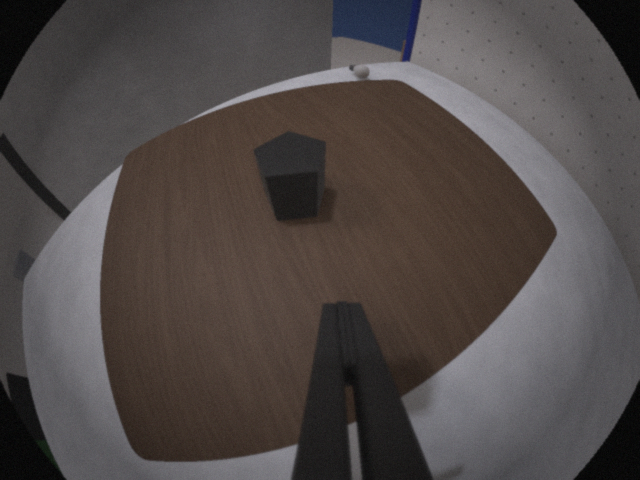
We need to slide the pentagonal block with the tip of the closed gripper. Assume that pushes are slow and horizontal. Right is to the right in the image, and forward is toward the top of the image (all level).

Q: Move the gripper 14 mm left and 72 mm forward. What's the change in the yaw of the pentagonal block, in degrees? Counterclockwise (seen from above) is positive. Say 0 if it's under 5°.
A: 11

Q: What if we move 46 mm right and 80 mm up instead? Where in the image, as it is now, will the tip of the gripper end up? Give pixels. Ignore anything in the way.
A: [571, 218]

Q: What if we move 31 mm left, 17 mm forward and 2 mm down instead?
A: [275, 279]

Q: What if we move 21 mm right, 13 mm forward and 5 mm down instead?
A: [380, 289]

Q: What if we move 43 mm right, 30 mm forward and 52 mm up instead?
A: [469, 190]
